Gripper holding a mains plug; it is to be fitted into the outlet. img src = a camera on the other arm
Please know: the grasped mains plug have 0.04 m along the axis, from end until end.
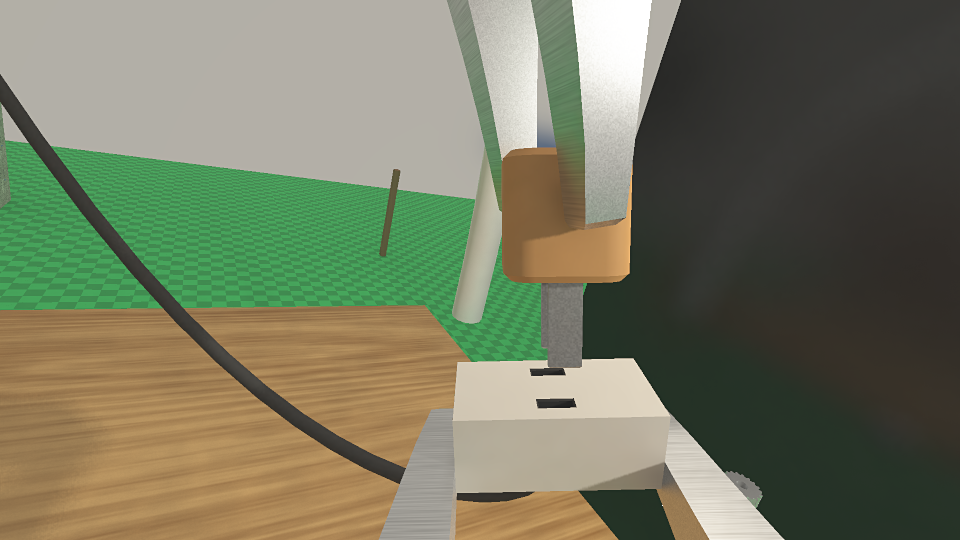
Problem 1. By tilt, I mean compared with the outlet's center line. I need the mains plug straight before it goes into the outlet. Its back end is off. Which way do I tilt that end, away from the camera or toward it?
Toward the camera.

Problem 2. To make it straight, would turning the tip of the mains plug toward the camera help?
No

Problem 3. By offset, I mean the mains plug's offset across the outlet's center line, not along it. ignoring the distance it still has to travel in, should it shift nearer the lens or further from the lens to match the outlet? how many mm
further from the lens, 6.7 mm

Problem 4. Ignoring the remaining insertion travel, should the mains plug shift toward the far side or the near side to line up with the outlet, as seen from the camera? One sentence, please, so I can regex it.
It should shift toward the far side.

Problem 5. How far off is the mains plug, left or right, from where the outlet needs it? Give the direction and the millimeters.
1.5 mm right

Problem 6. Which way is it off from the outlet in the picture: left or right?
Right
